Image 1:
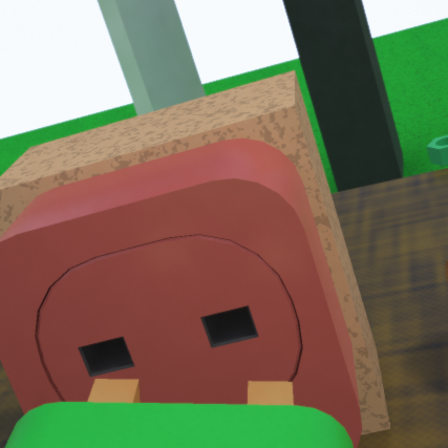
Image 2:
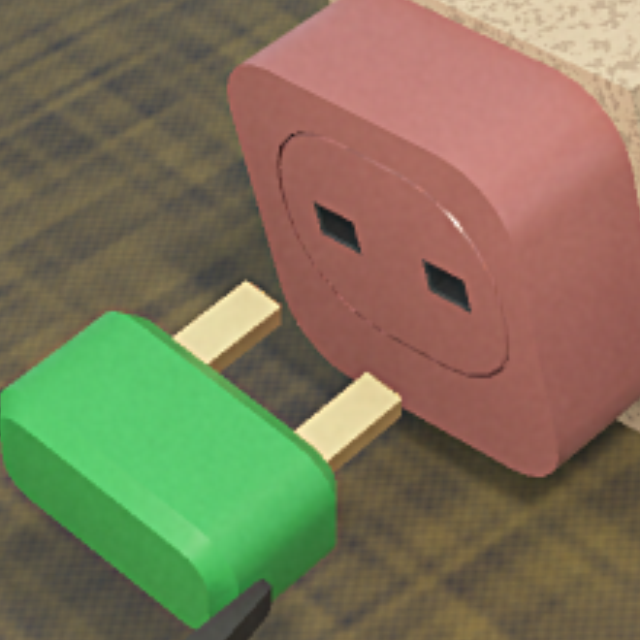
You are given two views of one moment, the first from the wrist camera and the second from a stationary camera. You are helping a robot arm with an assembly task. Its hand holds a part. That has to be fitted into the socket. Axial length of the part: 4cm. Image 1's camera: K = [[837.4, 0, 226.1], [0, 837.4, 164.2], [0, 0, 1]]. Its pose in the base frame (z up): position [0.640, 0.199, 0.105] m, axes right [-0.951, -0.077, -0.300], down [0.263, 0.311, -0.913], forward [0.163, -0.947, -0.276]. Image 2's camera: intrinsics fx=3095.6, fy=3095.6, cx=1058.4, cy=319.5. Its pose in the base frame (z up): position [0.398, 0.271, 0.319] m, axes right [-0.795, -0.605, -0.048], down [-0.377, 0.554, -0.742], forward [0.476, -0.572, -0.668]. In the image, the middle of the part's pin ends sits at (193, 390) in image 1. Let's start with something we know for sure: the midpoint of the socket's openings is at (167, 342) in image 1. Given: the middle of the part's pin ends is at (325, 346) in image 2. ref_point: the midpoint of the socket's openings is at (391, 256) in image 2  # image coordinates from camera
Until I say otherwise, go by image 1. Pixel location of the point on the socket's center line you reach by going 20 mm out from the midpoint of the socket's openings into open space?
(147, 412)

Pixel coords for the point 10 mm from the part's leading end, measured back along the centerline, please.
(187, 432)

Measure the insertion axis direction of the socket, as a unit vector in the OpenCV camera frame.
[0.08, -0.31, 0.95]

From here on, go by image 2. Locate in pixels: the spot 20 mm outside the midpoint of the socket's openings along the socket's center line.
(284, 336)

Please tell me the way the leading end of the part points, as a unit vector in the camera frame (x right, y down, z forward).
[0.58, -0.57, 0.58]

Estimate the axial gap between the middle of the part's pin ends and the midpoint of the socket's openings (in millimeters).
18.8 mm

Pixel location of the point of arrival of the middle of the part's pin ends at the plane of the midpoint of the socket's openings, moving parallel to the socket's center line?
(426, 270)

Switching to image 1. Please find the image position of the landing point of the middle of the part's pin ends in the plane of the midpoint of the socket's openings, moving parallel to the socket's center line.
(206, 326)

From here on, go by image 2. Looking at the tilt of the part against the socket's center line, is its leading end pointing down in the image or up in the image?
Up

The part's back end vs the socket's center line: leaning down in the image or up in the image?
Down

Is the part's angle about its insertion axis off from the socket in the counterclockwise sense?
No.

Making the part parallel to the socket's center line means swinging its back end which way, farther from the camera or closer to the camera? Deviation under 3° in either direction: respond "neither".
neither

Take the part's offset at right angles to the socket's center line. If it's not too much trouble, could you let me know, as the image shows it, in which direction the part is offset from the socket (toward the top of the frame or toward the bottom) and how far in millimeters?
Toward the bottom of the frame, 4.4 mm

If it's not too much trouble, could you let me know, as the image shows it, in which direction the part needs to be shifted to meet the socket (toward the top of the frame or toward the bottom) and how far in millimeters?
Toward the top of the frame, 4.4 mm

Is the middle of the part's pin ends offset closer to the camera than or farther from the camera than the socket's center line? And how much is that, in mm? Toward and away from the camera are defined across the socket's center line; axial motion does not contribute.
Closer, 6.0 mm

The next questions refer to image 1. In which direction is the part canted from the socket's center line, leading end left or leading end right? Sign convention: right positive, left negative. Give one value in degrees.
-2

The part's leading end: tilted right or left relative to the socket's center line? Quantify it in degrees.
Left, 2°
